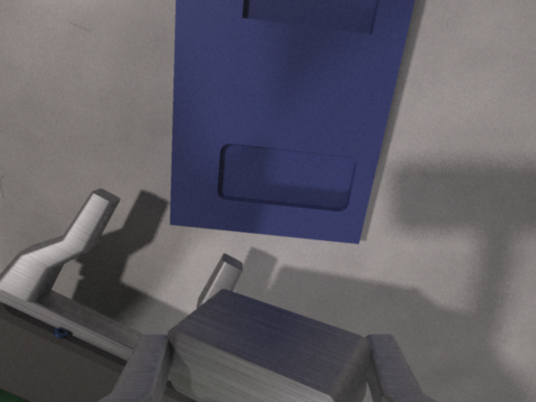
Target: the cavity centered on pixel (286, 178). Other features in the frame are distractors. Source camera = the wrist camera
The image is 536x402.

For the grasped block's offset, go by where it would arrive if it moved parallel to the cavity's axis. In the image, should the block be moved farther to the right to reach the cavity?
Yes
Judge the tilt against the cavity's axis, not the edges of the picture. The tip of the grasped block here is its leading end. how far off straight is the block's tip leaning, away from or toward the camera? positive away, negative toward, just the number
+6°
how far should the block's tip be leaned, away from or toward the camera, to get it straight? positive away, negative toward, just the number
-6°
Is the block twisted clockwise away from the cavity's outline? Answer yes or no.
No
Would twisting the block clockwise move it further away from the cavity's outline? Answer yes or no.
No
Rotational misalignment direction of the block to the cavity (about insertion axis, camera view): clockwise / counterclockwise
counterclockwise
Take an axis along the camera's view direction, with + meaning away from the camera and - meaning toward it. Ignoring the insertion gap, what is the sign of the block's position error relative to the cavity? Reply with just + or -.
+
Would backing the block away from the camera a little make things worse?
Yes
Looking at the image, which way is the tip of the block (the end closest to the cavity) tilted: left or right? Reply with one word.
right
